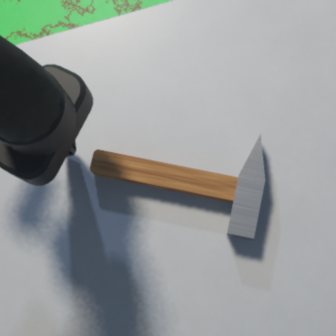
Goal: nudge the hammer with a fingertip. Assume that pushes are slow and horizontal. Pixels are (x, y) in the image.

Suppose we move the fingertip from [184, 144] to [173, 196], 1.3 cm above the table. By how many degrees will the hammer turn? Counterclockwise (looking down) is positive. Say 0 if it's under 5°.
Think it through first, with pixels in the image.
In the image, it goes mostly down.
The center of mass is at [240, 194].
The push's line passes left of the center of mass.
Pushing down, left of the center of mass, turns it counterclockwise.
Answer: 27
